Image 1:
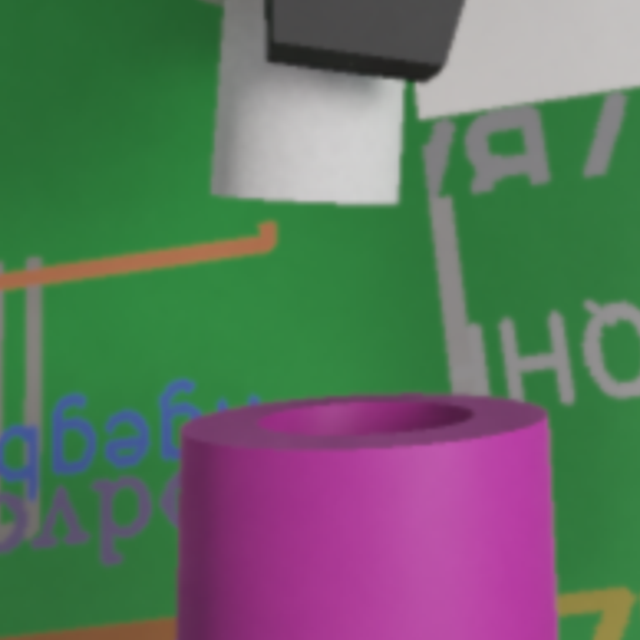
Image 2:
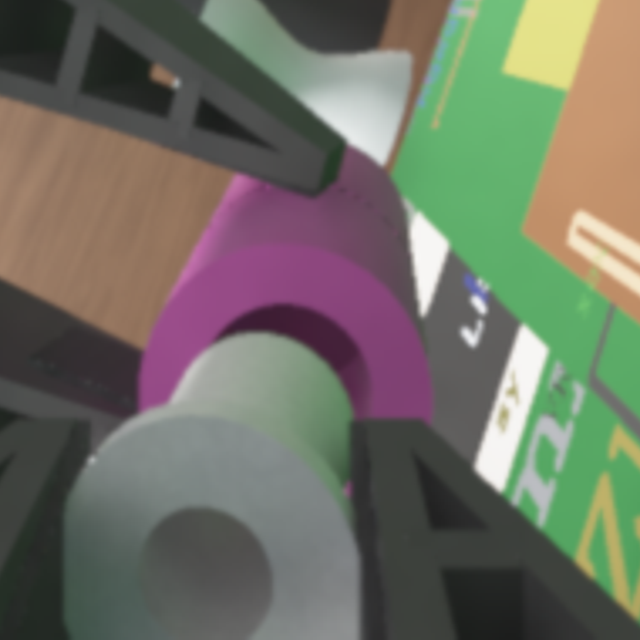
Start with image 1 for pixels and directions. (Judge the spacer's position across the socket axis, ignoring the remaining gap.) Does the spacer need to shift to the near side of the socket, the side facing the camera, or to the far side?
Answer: far
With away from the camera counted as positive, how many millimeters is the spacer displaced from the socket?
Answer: -1 mm
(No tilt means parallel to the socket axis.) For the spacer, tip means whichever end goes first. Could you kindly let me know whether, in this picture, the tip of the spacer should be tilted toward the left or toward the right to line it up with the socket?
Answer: The tip should be tilted toward the right.
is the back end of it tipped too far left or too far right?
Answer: right
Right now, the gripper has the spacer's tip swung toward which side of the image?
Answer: Left
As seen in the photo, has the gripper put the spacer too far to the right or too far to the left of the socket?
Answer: It has put it too far to the left.
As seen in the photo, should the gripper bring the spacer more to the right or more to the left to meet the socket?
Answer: It should bring it more to the right.
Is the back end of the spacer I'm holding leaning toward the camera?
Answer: Yes.
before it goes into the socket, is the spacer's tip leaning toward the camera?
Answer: no
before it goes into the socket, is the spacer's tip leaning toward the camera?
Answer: no
